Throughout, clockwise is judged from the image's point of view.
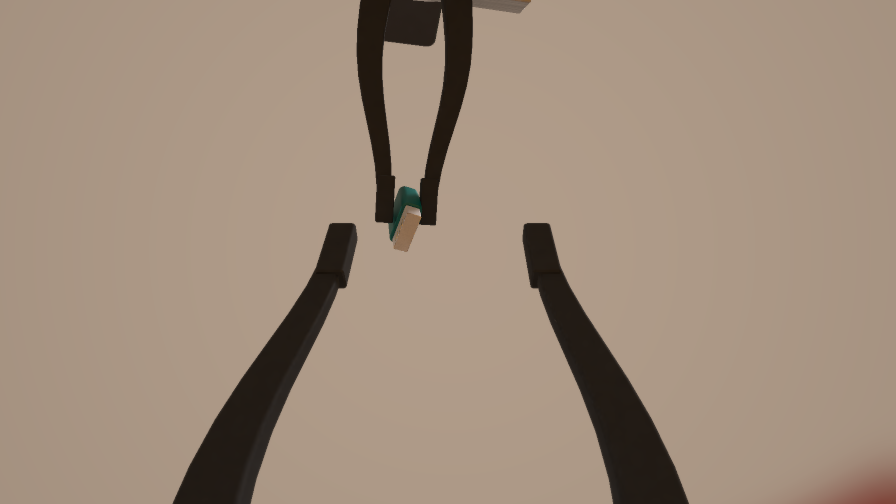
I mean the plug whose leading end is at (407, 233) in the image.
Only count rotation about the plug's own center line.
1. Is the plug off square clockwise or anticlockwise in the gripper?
Clockwise
